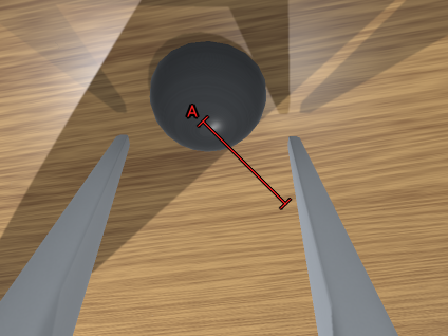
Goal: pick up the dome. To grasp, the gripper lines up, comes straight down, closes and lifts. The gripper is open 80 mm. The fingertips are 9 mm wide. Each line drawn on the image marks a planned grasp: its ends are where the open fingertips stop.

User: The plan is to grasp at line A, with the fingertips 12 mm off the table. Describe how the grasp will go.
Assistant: A finger hits the dome on the way in.
